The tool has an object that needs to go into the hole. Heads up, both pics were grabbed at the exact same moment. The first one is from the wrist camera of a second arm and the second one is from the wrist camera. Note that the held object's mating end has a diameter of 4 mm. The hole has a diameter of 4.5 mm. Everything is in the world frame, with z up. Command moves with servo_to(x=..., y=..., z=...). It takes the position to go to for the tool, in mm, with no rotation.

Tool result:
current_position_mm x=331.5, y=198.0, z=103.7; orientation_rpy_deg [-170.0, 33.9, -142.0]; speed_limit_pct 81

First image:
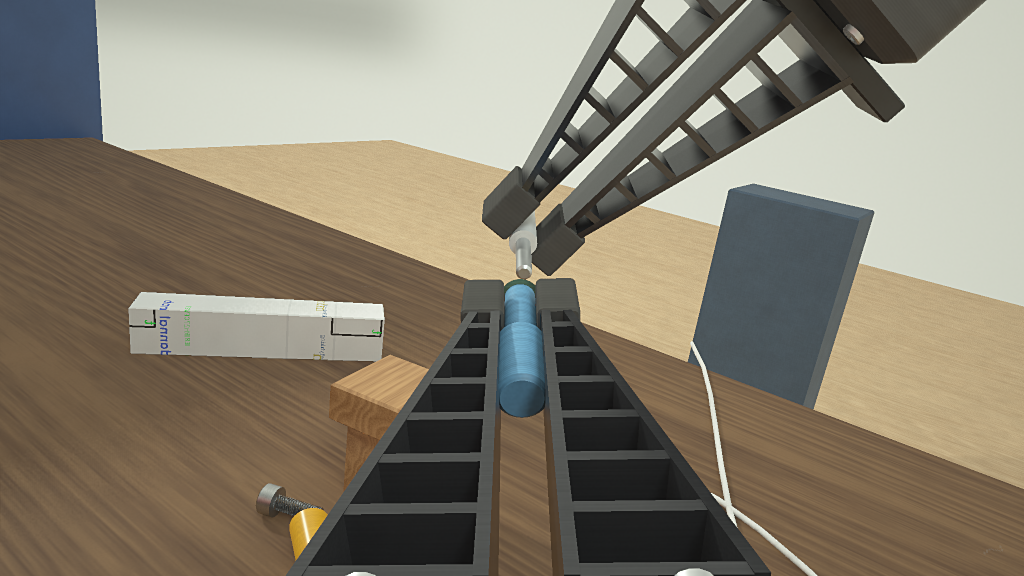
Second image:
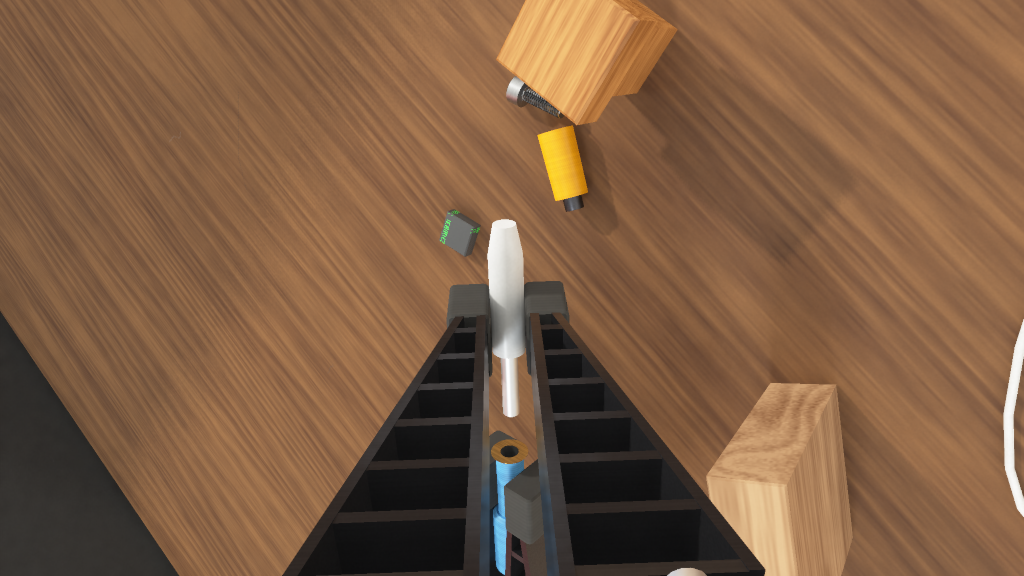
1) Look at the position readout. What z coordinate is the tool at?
103.7 mm
